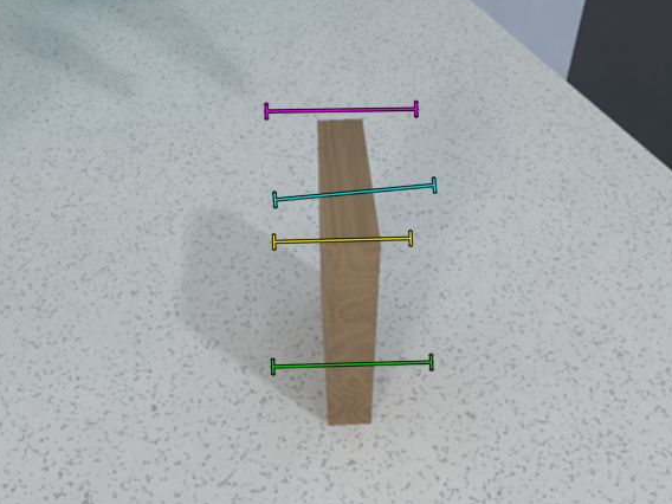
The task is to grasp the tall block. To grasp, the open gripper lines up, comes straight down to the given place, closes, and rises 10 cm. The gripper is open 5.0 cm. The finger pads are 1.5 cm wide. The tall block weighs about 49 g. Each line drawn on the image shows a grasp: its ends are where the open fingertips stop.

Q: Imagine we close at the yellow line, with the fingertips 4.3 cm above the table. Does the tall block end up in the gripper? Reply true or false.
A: true
